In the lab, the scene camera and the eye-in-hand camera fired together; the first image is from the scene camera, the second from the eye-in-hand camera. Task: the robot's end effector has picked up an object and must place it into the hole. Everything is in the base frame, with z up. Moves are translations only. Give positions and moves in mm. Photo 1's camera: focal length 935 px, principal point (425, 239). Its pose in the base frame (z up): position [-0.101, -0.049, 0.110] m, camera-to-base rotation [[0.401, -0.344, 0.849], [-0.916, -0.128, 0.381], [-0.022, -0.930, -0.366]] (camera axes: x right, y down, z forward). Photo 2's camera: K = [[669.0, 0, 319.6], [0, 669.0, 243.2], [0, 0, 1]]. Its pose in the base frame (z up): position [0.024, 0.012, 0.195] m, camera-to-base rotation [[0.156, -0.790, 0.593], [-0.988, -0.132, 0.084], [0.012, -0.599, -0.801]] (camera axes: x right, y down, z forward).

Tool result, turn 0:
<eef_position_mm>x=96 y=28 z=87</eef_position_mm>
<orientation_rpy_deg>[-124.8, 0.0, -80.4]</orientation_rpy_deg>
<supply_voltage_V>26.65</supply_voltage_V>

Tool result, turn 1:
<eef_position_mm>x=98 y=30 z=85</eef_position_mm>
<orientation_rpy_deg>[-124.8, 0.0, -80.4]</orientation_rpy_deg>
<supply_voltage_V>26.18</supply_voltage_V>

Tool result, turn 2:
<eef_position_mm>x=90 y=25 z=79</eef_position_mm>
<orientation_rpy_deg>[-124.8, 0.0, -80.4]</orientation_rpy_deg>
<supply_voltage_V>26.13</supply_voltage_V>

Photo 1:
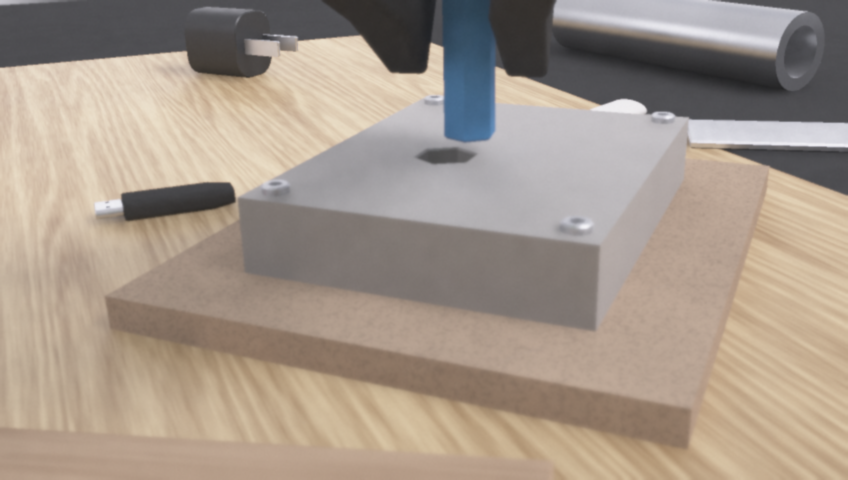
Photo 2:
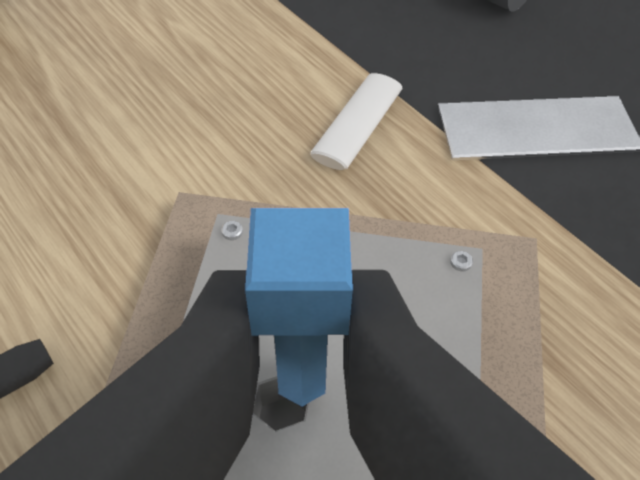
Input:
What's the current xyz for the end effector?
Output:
x=90 y=25 z=79

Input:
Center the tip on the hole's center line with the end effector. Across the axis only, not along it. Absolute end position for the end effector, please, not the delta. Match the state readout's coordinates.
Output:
x=86 y=29 z=79

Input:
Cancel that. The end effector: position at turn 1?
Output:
x=98 y=30 z=85

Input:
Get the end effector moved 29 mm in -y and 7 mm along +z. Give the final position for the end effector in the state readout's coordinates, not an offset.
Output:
x=90 y=-4 z=86
